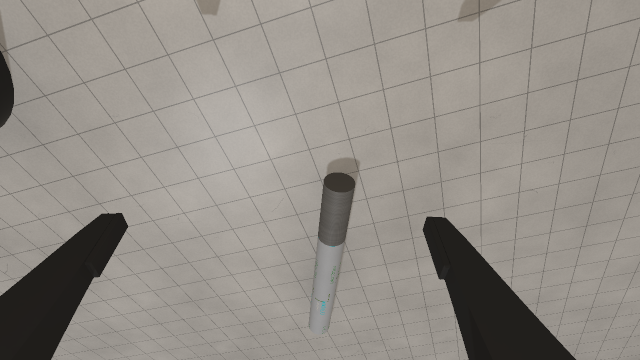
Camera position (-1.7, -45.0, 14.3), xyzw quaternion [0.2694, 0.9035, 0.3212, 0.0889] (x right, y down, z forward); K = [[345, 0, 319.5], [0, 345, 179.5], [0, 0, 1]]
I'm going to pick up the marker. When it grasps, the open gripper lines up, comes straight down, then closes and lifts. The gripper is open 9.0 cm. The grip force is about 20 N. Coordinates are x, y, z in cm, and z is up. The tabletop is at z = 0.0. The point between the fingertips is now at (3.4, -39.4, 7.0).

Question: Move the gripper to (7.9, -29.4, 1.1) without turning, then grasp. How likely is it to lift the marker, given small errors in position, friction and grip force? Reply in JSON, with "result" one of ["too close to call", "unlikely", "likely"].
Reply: {"result": "too close to call"}
